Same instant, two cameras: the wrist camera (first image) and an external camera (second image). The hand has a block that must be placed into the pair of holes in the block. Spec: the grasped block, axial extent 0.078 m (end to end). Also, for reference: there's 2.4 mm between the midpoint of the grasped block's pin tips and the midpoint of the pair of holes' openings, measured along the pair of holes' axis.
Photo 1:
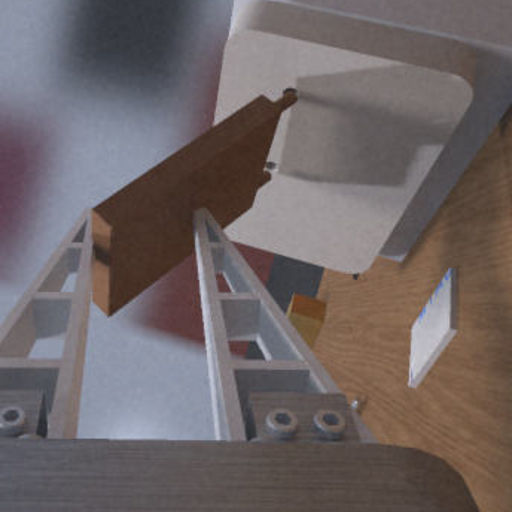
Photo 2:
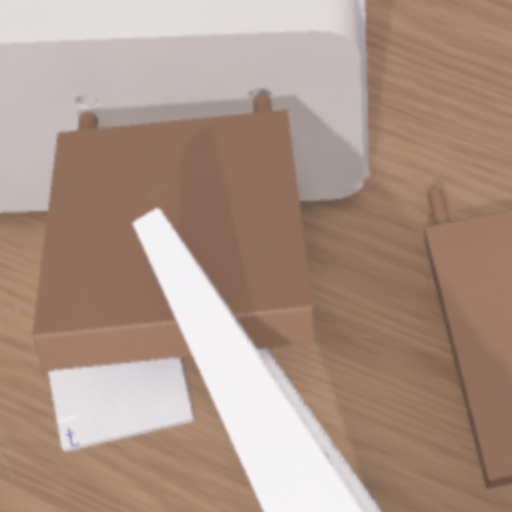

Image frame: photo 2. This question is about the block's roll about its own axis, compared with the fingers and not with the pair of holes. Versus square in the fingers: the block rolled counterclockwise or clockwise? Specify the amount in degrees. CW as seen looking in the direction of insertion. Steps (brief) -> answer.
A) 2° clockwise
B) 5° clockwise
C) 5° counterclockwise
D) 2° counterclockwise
Across its tip, its midline runs from (79, 119) to (271, 100)
Square in the fingers, that would run from (81, 126) to (269, 92)
So it's rolled about 5° clockwise
Answer: B
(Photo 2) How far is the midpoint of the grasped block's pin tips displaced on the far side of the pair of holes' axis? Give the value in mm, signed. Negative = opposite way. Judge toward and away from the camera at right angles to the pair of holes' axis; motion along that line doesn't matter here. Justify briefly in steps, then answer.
Photo 2: tip at (175, 109), pair of holes at (173, 98)
Photo 1: tip at (280, 138), pair of holes at (280, 133)
Let g be the gap along the axis, d the offset away from photo 2's camera, and s the offset to the right in photo 2
s ≈ 0.4 mm
In photo 2 it looks 2.2 mm out along the axis: 0.85 g + 0.53 d = 2.2
In photo 1 it looks 0.4 mm across the axis (right is positive): 0.99 d + 0.15 s = 0.4
Solving: g = 2.4 mm, d = 0.3 mm
Answer: 0.3
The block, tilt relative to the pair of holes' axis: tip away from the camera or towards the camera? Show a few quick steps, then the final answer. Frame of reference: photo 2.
If it were straight, the block would be seen about 58° from end-on
It's seen about 29° from end-on
Its back end leans 58 - 29 = 29° towards the camera, so its tip points away from the camera
Answer: Away
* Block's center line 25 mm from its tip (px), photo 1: (228, 175)
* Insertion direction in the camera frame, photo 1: [0.34, -0.80, 0.49]
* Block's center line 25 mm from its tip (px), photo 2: (175, 172)
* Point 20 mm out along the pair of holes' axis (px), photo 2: (172, 182)
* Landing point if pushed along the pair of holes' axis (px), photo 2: (175, 99)
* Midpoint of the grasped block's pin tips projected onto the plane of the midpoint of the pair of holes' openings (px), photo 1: (281, 132)
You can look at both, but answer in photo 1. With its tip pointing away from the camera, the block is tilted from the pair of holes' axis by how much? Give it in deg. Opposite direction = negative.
5
